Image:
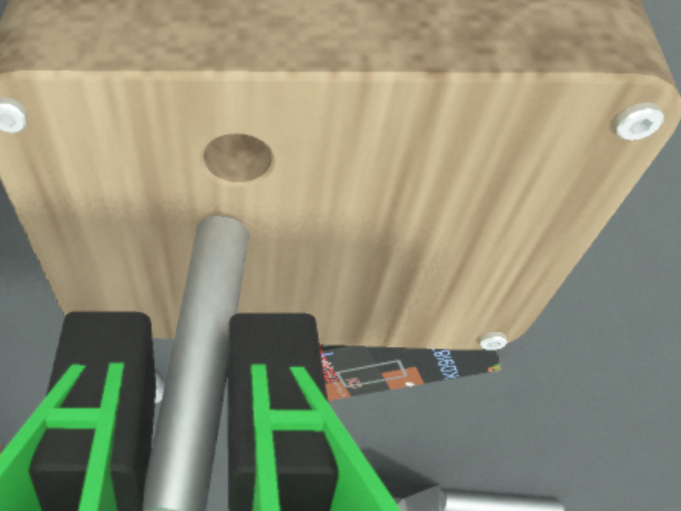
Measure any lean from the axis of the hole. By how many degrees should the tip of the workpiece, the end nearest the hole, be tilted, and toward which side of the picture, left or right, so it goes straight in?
5° to the left

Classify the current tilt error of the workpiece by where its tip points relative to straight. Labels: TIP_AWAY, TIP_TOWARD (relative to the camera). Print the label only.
TIP_TOWARD

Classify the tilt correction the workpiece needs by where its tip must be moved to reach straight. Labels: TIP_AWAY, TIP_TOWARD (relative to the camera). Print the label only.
TIP_AWAY

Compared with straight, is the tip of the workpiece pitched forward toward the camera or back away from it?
The tip is pitched forward toward the camera.

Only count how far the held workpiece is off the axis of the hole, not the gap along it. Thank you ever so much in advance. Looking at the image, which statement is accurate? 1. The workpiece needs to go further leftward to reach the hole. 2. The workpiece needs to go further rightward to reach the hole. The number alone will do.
2

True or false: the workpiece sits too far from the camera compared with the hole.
True

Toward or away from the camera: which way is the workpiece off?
Away from the camera
